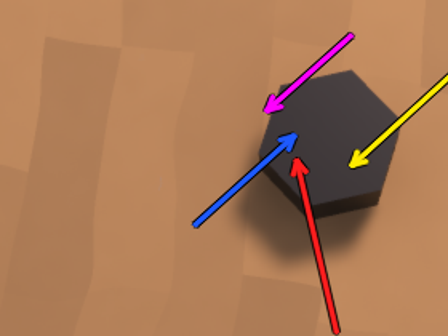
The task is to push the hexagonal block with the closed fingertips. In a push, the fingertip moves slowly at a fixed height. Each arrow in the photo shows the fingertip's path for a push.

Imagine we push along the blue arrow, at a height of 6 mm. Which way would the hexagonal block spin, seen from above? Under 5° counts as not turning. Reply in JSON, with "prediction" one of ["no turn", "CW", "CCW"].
{"prediction": "CW"}
